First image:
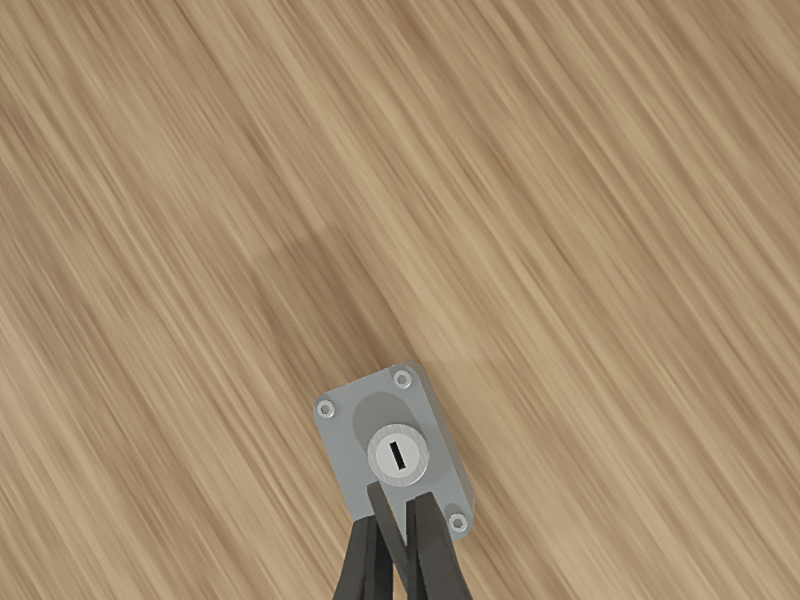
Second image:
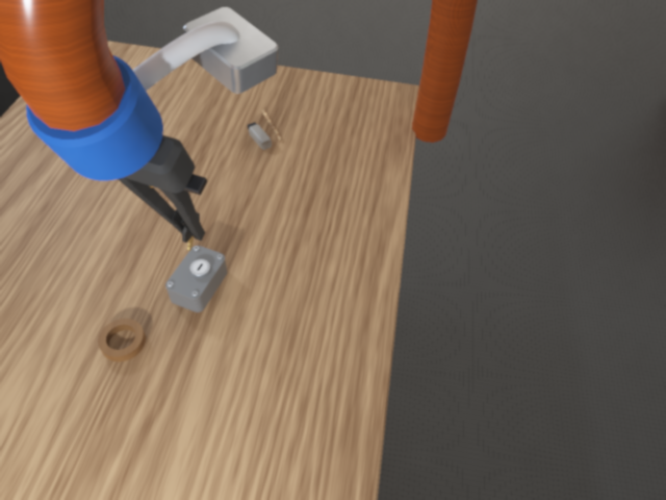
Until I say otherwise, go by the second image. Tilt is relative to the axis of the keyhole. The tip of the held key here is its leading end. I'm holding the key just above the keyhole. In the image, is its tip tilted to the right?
No
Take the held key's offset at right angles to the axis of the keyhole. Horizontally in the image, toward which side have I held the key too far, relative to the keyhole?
The left.
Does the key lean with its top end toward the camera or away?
toward
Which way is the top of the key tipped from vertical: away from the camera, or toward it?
toward
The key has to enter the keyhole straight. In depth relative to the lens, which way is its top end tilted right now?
Toward the lens
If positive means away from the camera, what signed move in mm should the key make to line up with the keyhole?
+6.2 mm
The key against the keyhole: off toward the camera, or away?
toward the camera
